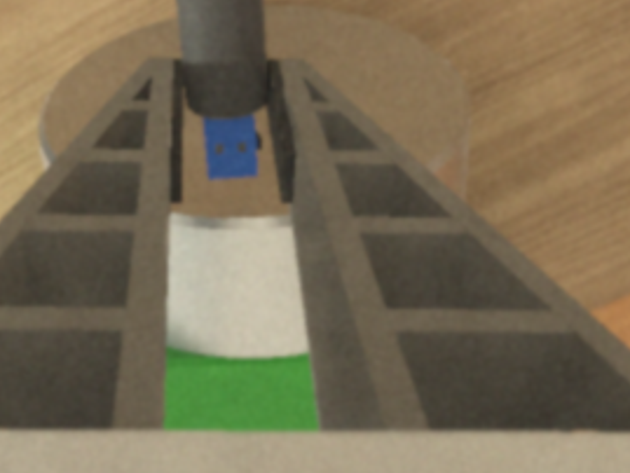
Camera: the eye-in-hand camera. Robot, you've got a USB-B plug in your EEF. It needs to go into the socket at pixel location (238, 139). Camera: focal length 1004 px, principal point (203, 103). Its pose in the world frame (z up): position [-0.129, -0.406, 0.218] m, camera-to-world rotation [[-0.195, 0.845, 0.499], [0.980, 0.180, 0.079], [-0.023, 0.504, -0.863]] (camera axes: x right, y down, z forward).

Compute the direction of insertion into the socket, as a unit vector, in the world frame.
[0.96, 0.27, 0.00]
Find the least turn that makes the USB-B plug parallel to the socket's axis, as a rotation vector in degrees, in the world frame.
[-1, 3, 0]
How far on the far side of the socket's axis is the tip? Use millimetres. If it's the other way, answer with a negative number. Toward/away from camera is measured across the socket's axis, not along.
-19.2
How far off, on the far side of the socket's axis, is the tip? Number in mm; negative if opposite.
-19.2
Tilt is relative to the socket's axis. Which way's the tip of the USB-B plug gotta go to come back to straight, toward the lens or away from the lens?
Away
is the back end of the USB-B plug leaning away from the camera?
yes
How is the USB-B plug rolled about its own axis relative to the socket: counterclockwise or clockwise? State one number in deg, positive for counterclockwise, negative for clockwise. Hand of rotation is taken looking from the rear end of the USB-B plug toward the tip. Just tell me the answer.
2
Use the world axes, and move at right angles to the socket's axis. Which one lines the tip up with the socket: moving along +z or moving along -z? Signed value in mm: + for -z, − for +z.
19.2
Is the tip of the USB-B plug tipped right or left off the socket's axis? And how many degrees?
0°
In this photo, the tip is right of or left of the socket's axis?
Left
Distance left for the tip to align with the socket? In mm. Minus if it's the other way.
-1.3
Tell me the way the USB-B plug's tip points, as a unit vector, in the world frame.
[0.96, 0.27, 0.05]
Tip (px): (232, 167)
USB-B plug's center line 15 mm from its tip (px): (226, 84)
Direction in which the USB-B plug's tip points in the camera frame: [0.08, 0.89, 0.46]
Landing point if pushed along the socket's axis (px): (234, 201)
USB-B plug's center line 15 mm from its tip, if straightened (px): (226, 87)
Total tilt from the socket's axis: 3°
